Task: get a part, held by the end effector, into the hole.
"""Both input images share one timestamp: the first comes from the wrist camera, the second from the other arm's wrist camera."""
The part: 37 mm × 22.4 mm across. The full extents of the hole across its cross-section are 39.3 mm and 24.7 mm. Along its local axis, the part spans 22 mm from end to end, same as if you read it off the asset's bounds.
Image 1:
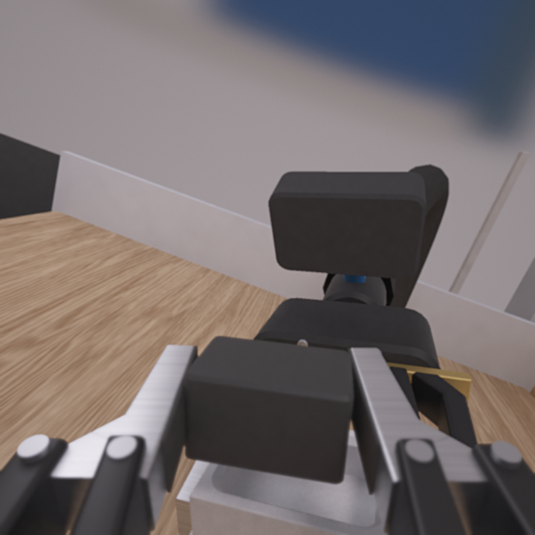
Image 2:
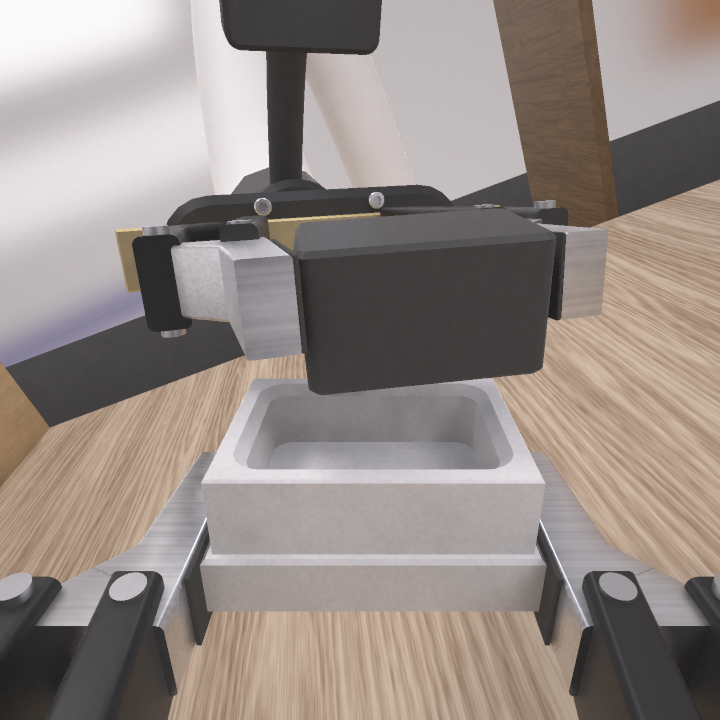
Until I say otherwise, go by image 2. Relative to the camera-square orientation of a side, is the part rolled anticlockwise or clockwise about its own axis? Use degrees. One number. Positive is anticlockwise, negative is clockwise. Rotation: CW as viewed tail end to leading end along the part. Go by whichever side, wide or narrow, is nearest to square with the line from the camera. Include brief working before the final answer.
Across its leading end, its midline runs from (313, 365) to (515, 346)
Square to the camera, that would run from (315, 357) to (520, 354)
So it's rolled about 11° anticlockwise
So: 11
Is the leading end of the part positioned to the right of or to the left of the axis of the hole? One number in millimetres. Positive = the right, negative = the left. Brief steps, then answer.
Leading end at (416, 355), hole at (373, 420)
Gap along the axis ≈ 9.8 mm
Pushed straight in, it lands at (414, 405)
Its miss has a component of 41.0 px to the right
Scale that way ≈ 5.71 px/mm
Offset = 41.0 / 5.71 = 7.2 mm
So: 7.2
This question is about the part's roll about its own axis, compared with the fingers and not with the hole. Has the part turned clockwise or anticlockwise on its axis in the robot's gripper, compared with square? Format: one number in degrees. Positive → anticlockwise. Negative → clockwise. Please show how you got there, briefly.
Across its leading end, its midline runs from (313, 365) to (515, 346)
Square in the fingers, that would run from (315, 373) to (508, 339)
So it's rolled about 9° clockwise
So: -9
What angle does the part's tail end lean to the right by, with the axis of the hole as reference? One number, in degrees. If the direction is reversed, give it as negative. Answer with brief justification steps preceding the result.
Leading end at (416, 355)
20 mm back along its center line: (414, 239)
If it were straight, that would be at (420, 238)
The difference has a component of 6.2 px to the left
At about 6.42 px/mm, that's 6.2 / 6.42 = 1.0 mm
Its tail end leans asin(1.0 / 20) = 3° that way, so its leading end points to the right
So: -3
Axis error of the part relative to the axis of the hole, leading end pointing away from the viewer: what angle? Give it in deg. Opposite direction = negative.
3
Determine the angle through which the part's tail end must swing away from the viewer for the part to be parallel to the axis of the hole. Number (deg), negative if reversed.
3
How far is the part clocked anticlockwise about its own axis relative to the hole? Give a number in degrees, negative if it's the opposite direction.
7
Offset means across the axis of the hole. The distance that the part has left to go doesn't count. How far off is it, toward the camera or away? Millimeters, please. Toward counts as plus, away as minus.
-5.4 mm
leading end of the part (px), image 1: (269, 440)
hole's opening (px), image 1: (302, 463)
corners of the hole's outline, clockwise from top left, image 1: (248, 420), (379, 445), (376, 523), (214, 484)
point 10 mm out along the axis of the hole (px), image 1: (302, 432)
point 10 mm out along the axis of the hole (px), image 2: (373, 366)
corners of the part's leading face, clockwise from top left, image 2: (312, 341), (495, 324), (539, 372), (314, 396)
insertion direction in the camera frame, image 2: [0.00, 0.92, 0.39]
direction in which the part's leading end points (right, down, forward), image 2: [0.05, 0.90, 0.43]
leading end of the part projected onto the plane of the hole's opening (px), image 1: (269, 472)
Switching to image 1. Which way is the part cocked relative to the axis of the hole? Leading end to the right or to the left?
left
